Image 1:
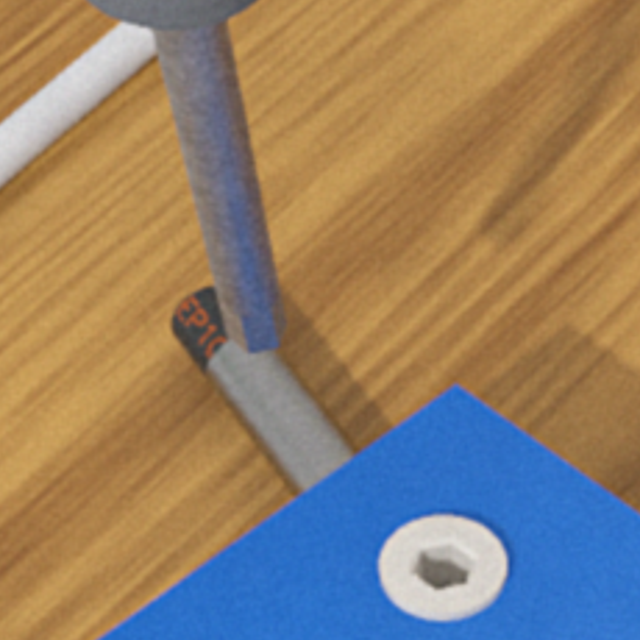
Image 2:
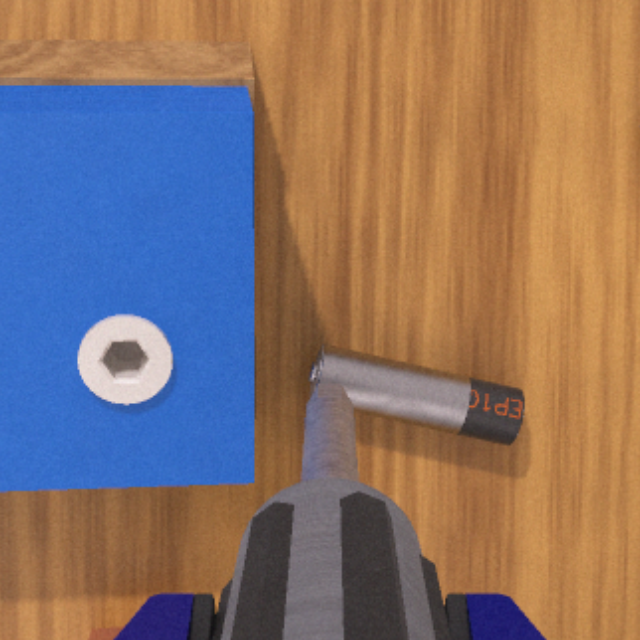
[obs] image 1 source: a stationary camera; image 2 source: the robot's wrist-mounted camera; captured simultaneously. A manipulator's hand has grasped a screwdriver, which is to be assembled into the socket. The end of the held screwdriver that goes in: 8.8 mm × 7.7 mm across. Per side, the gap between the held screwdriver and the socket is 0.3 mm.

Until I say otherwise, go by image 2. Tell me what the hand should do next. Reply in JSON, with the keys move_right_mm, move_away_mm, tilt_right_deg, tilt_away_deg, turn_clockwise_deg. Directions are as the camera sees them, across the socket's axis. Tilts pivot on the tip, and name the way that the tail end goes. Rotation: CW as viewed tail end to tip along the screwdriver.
{"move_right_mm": -39.4, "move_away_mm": -2.7, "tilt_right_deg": 6, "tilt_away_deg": 8, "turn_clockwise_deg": 1}

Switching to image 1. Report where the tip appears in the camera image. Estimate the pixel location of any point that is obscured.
(257, 332)

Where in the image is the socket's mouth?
(443, 563)

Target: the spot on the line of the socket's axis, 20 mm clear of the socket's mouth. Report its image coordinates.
(441, 475)

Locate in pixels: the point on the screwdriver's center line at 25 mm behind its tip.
(234, 224)

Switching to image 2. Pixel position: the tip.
(329, 403)

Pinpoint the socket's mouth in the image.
(125, 361)

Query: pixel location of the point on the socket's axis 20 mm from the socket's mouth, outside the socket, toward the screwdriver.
(118, 402)

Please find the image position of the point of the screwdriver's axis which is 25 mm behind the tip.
(329, 445)

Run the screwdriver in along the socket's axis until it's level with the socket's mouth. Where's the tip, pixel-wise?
(320, 365)

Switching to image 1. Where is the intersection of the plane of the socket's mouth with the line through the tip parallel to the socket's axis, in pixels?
(269, 421)
